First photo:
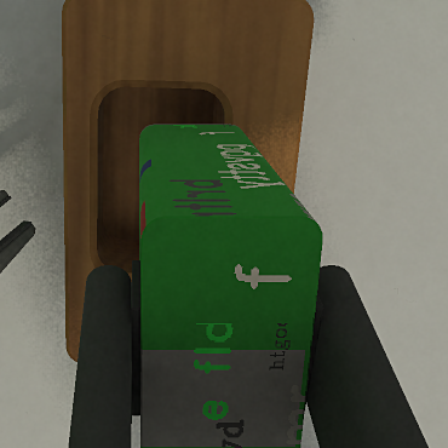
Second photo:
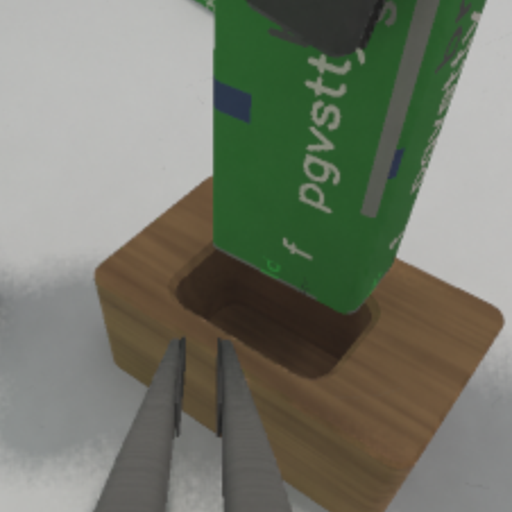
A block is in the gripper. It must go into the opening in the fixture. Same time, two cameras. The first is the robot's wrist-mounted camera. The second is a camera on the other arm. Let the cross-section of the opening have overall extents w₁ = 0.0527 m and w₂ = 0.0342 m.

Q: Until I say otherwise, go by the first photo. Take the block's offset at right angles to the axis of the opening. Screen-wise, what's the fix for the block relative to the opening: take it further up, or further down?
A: Take it further up on the screen.
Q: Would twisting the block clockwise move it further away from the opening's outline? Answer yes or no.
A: No
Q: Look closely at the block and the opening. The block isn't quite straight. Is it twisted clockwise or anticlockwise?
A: anticlockwise
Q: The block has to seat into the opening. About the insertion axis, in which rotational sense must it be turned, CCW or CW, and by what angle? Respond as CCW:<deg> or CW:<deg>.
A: CW:2
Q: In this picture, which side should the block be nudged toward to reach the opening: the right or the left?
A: It should be nudged toward the left.
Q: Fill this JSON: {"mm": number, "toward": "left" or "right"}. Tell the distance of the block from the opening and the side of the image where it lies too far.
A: {"mm": 7.8, "toward": "right"}
